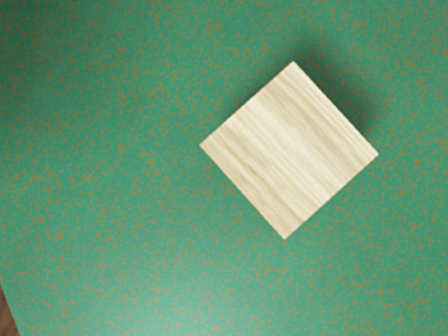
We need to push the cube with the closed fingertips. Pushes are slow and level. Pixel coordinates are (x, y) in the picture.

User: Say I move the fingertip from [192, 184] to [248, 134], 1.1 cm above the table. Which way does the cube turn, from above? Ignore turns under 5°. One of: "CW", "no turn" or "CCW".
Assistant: CW
